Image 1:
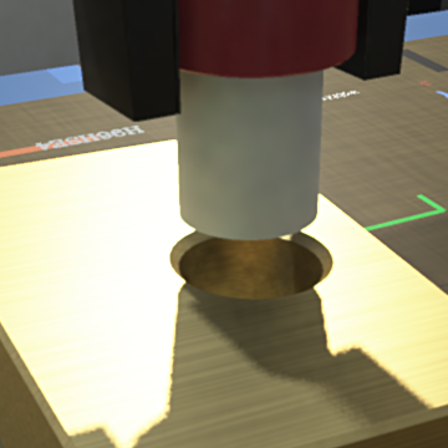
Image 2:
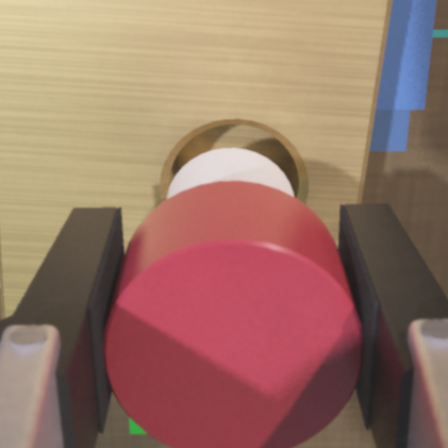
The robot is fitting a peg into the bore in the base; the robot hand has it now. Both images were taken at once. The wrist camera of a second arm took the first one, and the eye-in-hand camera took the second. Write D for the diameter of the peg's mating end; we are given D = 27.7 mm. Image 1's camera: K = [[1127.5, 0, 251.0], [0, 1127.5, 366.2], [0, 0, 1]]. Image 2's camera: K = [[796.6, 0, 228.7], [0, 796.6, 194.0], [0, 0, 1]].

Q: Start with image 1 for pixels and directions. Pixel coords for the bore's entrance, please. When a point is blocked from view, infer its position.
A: [251, 257]

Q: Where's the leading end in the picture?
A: [248, 211]

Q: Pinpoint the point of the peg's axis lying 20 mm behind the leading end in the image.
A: [248, 112]

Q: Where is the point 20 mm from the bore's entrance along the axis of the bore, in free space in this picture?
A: [254, 166]

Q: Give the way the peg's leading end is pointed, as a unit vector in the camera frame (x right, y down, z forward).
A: [0.00, 0.86, 0.51]

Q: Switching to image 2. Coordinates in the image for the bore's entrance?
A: [234, 189]

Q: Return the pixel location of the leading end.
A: [230, 209]

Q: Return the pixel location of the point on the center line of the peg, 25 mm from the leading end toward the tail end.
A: [231, 263]

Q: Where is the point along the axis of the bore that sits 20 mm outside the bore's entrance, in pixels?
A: [235, 230]

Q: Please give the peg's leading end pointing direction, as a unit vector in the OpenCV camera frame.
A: [-0.01, -0.38, 0.92]

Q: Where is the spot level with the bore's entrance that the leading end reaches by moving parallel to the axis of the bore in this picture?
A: [229, 188]

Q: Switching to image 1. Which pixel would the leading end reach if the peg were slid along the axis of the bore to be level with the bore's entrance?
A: [246, 258]

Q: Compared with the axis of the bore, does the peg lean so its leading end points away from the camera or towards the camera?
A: towards

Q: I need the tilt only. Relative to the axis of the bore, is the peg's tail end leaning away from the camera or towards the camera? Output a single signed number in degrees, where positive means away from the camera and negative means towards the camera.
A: 2

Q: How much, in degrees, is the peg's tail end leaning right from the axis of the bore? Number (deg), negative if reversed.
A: -2

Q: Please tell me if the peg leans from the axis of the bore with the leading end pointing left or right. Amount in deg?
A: 2° right

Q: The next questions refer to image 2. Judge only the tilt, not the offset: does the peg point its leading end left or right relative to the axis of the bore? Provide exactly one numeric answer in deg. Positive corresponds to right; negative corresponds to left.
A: 0

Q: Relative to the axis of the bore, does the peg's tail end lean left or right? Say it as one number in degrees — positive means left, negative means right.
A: 0
